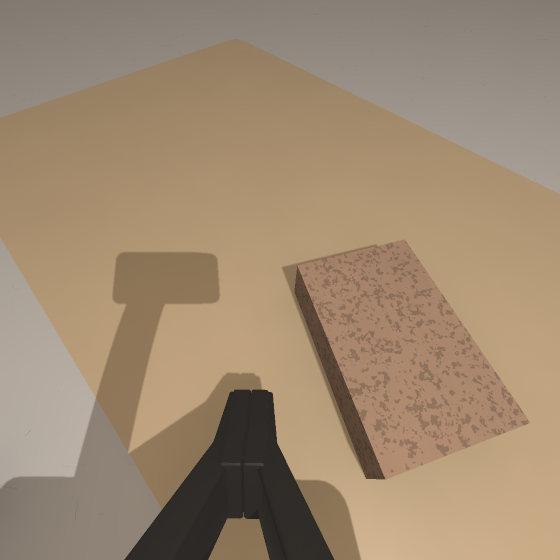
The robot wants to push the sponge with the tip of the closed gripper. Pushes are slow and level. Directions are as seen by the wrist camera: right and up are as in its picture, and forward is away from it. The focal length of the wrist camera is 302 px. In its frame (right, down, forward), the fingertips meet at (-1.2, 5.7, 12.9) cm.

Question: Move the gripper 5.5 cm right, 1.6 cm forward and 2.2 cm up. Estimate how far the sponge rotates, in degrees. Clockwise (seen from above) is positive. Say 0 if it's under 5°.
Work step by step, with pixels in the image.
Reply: The push goes from (251, 413) to (369, 352).
In the image, it goes mostly right.
The center of mass is at (387, 343).
The push's line passes through the center of mass.
Pushing right, through the center of mass, slides it with almost no turn.
Answer: 0

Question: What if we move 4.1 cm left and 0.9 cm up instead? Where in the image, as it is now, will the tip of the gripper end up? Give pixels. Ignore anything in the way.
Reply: (156, 391)
